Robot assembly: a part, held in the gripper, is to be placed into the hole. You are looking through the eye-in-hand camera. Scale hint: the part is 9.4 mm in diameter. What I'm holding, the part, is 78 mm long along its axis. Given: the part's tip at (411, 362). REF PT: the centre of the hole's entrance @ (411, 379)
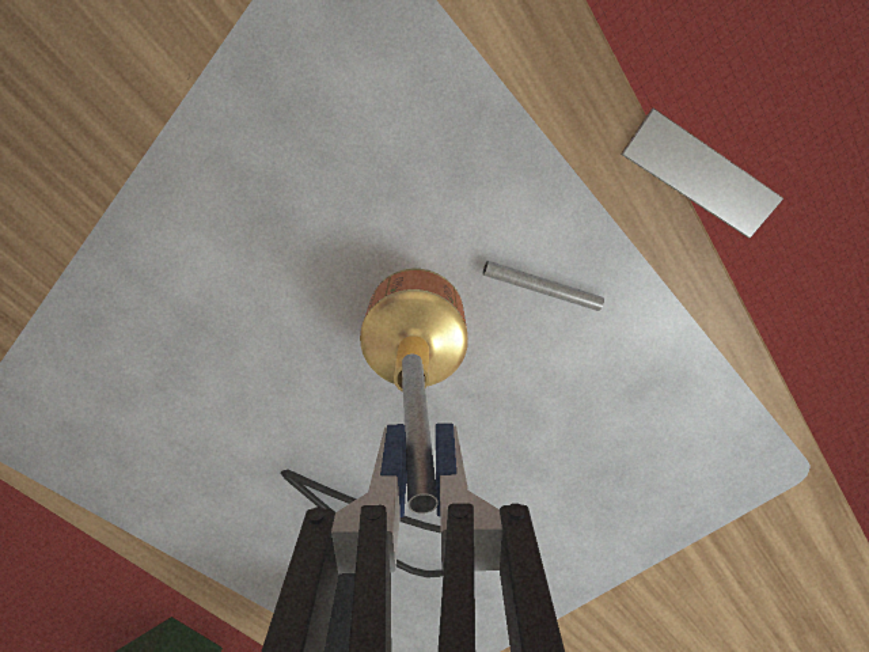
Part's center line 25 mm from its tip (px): (414, 397)
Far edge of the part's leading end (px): (411, 371)
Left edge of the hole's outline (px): (396, 378)
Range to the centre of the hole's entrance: 22.8 cm
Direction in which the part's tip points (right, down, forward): [-0.09, -0.51, 0.86]
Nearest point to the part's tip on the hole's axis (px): (410, 392)
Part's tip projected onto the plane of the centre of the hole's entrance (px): (412, 350)
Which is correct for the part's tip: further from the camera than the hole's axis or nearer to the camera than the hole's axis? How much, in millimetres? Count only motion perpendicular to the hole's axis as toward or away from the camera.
16 mm nearer
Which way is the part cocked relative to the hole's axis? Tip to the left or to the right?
Left
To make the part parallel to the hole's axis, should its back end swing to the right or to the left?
Left
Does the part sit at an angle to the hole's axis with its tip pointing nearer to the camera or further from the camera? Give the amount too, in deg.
5° nearer
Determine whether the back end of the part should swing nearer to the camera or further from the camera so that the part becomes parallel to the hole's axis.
Nearer
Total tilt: 7°
